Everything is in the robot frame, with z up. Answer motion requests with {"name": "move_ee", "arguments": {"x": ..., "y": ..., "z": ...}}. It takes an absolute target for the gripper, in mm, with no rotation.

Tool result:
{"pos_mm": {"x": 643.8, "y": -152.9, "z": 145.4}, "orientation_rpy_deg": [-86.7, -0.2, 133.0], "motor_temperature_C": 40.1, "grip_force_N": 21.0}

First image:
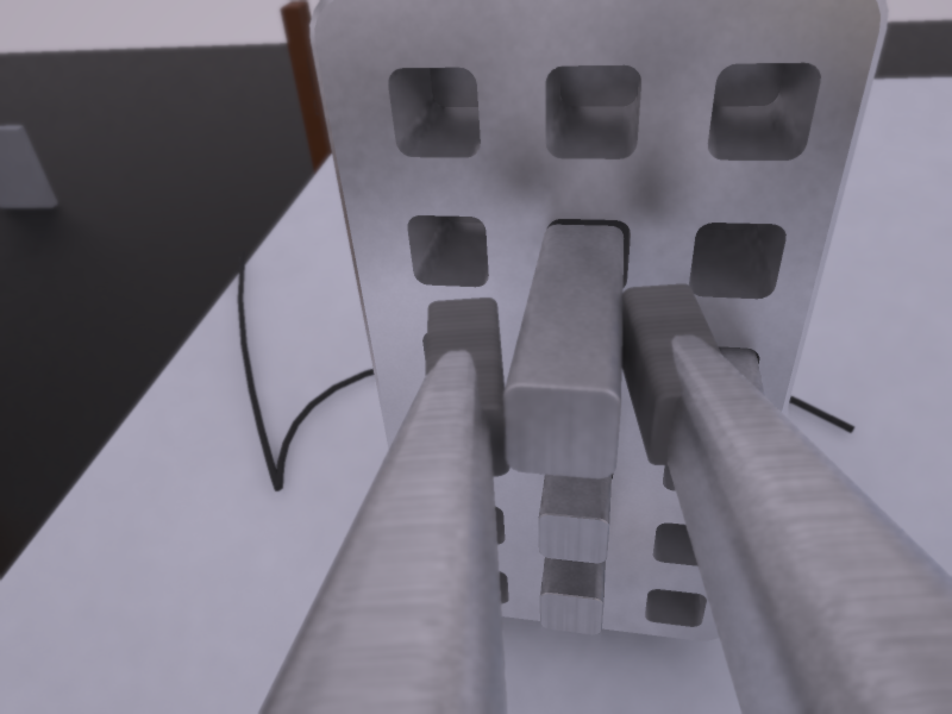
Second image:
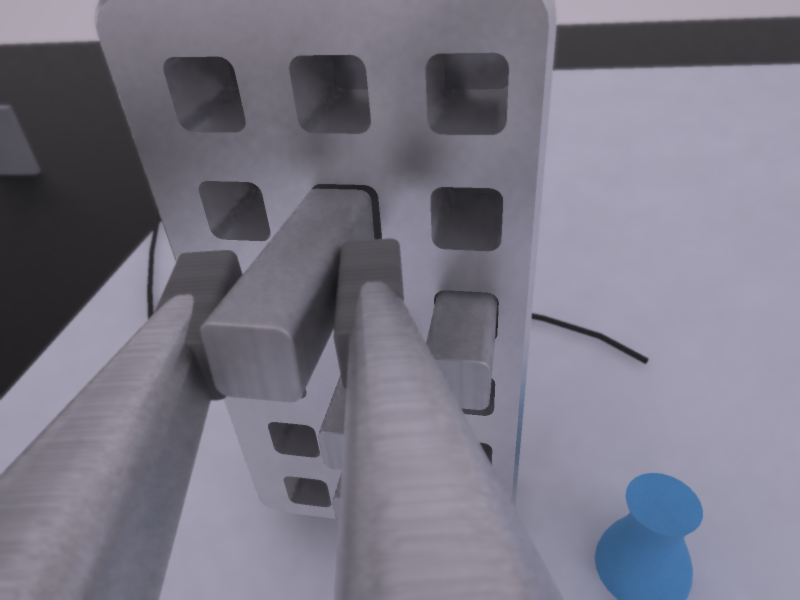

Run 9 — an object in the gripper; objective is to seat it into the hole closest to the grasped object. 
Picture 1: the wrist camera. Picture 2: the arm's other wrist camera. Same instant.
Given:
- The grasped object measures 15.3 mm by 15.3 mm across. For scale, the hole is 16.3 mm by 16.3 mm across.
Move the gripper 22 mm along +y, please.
{"name": "move_ee", "arguments": {"x": 643.8, "y": -130.9, "z": 145.4}}
